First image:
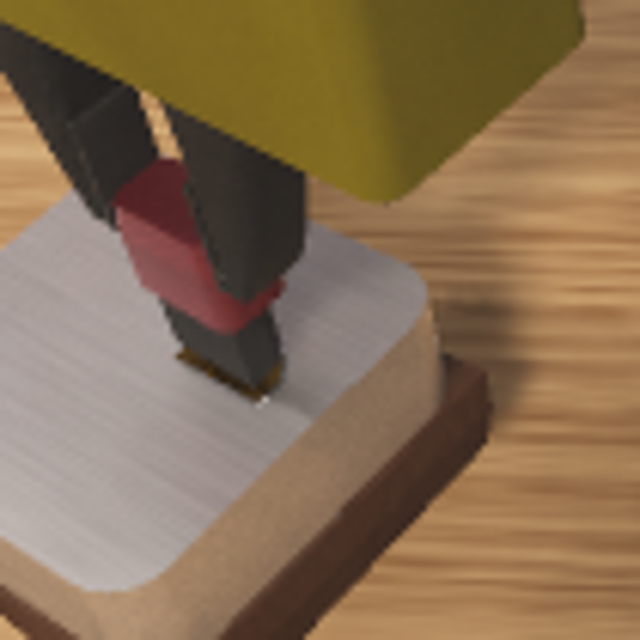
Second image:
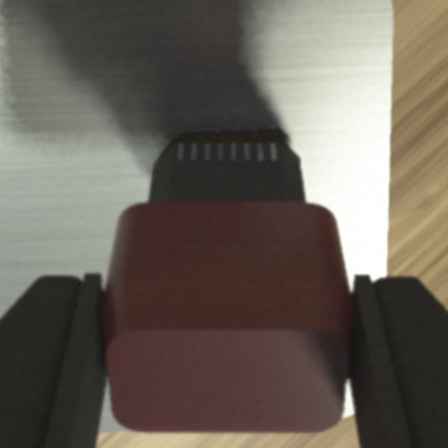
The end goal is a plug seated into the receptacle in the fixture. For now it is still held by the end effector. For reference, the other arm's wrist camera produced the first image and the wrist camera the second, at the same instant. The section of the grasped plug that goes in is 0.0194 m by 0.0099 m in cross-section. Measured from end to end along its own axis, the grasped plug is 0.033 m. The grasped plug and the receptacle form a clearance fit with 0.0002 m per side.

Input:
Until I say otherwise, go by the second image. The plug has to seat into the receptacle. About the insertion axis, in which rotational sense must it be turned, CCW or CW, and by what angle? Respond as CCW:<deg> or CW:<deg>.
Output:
CCW:3

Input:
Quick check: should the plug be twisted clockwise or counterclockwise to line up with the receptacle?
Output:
counterclockwise

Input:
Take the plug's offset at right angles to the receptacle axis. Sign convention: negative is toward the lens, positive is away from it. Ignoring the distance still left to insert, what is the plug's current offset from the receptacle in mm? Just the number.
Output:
-0.9

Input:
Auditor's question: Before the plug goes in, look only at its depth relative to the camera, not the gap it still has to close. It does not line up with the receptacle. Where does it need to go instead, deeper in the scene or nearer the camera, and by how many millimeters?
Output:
Deeper in the scene, 0.9 mm
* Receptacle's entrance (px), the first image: (234, 360)
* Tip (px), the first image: (234, 346)
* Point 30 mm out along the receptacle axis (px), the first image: (187, 229)
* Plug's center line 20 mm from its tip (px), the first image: (203, 260)
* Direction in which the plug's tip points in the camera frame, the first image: [0.20, 0.62, 0.76]
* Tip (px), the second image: (227, 174)
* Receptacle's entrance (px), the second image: (227, 168)
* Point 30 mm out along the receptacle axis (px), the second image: (227, 345)
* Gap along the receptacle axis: 2.6 mm
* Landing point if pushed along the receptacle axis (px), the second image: (227, 162)
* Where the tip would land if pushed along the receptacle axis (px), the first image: (238, 357)
